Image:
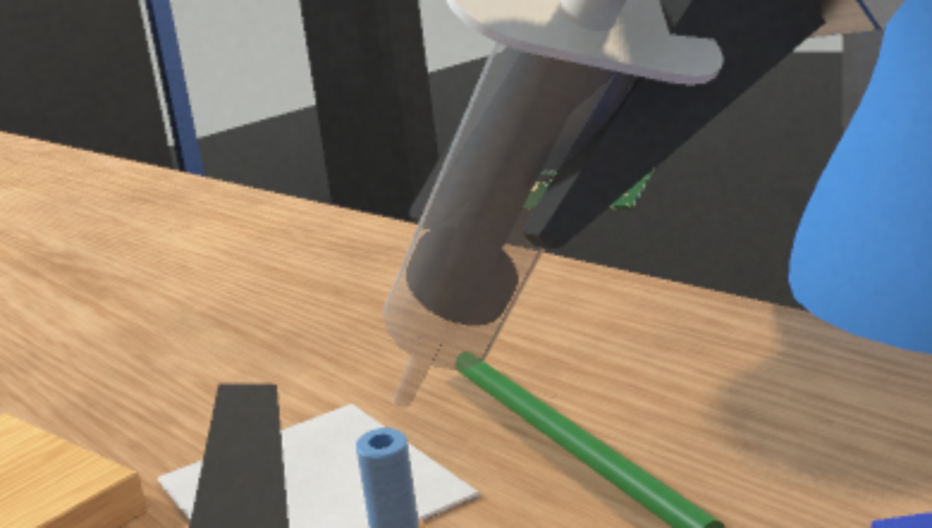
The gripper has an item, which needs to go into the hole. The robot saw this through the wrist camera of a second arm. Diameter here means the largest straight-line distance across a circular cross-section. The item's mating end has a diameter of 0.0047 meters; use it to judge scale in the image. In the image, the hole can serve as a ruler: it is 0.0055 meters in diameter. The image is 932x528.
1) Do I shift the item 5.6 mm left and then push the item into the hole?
No. Tilt the item's rear end 22.3 degrees left and 20.2 degrees away from the camera, pivoting on its tip. Then make that move, and push it straight in.

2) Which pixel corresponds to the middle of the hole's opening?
[381, 441]

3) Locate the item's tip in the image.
[402, 400]

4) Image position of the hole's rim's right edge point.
[393, 439]

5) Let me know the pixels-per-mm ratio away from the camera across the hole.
2.6

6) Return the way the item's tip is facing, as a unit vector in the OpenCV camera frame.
[-0.24, 0.72, 0.65]

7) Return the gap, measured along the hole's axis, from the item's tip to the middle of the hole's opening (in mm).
9.4

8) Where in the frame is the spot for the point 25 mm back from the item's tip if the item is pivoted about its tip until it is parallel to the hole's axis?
[386, 293]

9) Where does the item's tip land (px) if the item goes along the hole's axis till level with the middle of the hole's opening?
[407, 438]

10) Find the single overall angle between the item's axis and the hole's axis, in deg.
29.7
